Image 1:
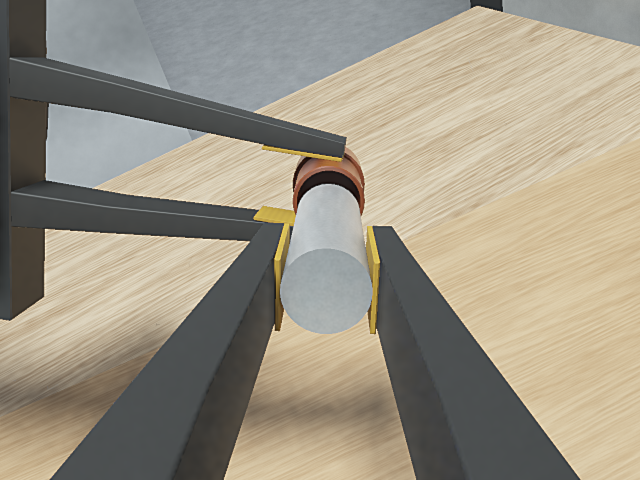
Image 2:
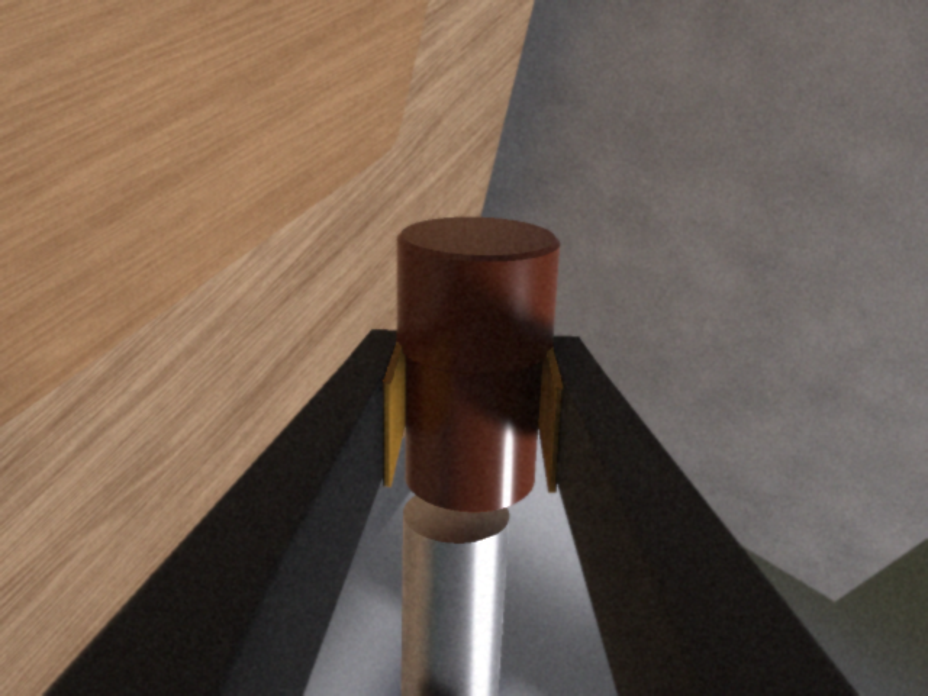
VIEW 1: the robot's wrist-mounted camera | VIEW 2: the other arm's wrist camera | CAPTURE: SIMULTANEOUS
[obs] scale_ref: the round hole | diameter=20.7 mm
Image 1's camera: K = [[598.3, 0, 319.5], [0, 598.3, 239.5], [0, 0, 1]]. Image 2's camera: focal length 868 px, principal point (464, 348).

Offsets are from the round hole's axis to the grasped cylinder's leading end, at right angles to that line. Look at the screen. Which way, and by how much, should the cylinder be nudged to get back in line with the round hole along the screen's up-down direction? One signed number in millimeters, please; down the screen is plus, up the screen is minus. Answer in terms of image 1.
-2 mm

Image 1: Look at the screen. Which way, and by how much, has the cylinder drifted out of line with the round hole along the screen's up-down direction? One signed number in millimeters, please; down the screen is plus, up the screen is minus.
+2 mm

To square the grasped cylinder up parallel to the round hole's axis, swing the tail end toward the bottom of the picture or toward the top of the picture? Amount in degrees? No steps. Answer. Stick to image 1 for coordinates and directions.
Up, 0.4 degrees

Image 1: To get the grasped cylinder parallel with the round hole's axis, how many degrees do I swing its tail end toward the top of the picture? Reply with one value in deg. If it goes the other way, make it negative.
0.4

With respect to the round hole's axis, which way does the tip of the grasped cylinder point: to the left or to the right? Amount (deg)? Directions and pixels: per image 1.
Right, 0.5 degrees

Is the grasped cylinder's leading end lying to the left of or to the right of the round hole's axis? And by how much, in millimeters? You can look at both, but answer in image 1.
0 mm

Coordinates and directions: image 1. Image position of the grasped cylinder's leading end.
(328, 214)

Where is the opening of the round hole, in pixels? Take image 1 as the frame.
(328, 202)

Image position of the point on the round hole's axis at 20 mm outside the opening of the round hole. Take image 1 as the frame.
(328, 218)

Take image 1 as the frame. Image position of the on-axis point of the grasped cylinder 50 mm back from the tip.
(326, 271)

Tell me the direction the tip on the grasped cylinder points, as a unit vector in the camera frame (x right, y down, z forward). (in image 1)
[0.02, -0.30, 0.95]

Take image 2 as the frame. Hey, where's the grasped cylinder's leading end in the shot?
(456, 513)

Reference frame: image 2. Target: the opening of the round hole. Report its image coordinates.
(469, 478)

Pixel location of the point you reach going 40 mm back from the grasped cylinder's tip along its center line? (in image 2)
(449, 684)

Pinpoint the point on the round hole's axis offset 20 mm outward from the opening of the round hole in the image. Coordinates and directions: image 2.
(466, 570)

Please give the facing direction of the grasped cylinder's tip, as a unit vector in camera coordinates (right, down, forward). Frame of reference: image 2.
[0.04, -0.93, -0.36]

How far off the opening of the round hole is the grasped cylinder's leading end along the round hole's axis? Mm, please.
8 mm

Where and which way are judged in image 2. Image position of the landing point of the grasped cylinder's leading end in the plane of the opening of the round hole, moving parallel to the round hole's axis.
(457, 477)

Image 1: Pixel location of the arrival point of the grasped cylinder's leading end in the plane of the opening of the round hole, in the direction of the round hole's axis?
(328, 208)
